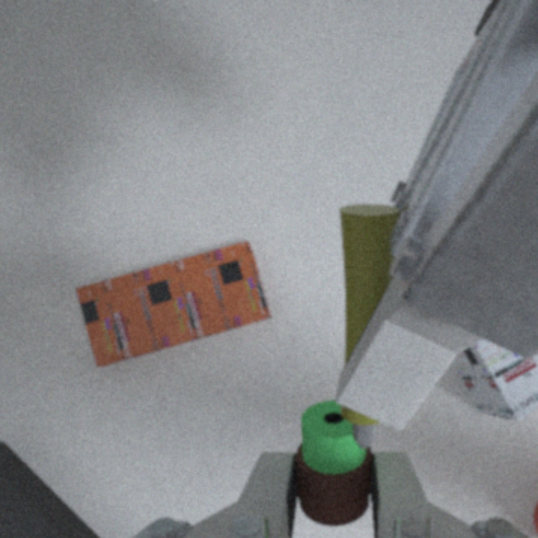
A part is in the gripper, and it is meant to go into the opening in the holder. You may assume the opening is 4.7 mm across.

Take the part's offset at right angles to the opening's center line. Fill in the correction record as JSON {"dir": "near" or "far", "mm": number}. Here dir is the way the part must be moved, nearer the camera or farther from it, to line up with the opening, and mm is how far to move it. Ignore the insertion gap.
{"dir": "far", "mm": 11.3}

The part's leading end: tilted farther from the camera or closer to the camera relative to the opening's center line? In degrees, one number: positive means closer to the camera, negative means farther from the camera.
-1

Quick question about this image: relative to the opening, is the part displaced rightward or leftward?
It's displaced rightward.

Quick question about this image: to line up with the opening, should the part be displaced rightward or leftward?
It should be displaced leftward.

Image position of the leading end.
(363, 446)

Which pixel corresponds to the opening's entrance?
(333, 418)

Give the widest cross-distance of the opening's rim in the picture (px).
21 px

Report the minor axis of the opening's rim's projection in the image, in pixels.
12 px

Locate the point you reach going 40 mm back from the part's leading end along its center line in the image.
(368, 245)

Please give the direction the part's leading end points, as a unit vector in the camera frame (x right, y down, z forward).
[0.00, 0.88, 0.48]

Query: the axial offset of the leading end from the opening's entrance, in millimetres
1.2 mm

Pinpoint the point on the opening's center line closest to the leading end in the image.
(333, 413)

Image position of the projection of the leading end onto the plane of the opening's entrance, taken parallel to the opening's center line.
(363, 451)
